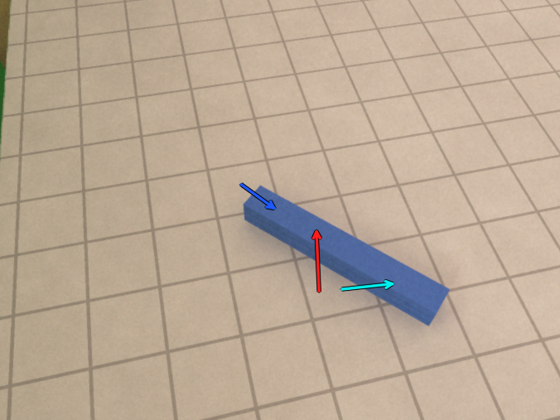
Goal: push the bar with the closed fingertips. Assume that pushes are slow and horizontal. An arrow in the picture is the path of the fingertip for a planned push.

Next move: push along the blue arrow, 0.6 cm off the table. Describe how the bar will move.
It slides along with almost no turn.
